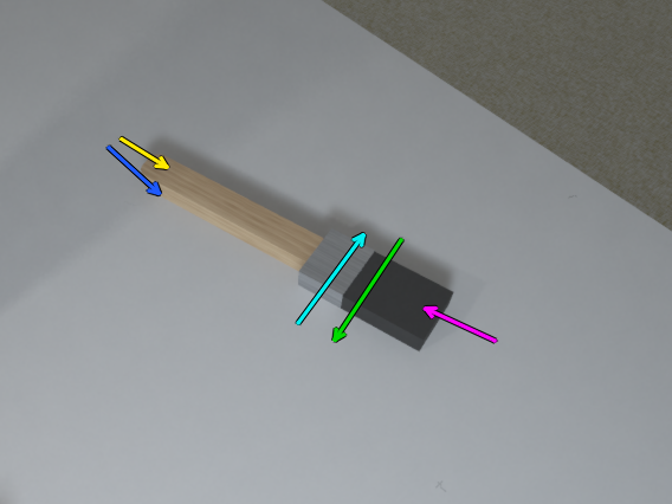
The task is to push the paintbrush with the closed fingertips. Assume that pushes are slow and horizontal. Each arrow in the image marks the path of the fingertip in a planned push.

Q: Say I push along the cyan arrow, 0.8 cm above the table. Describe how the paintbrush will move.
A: It slides, and turns counterclockwise by about 25° (seen from above).
